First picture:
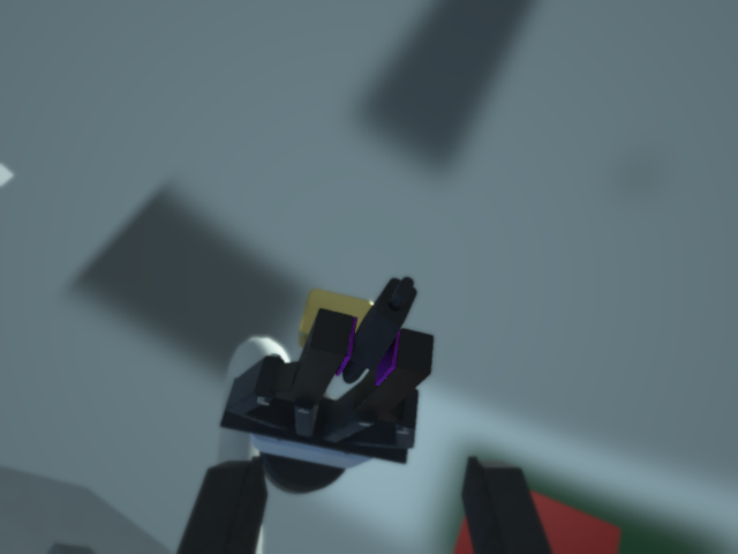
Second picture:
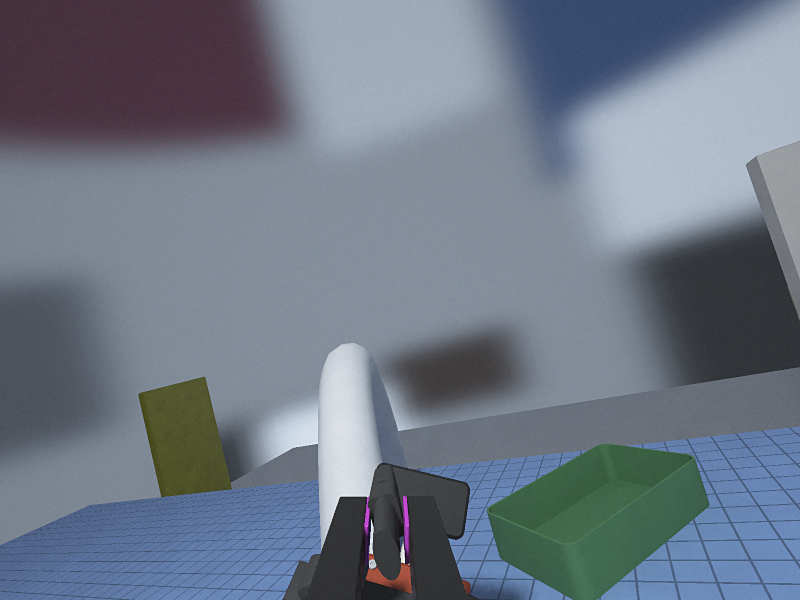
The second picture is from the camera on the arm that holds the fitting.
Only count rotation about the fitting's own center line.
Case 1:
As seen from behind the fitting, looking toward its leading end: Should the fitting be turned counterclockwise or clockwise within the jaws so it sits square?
Clockwise
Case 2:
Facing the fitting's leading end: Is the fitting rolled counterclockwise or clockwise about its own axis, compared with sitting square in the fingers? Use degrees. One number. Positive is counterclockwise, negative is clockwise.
-16
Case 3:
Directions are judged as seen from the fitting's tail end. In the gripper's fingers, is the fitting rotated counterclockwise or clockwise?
Counterclockwise
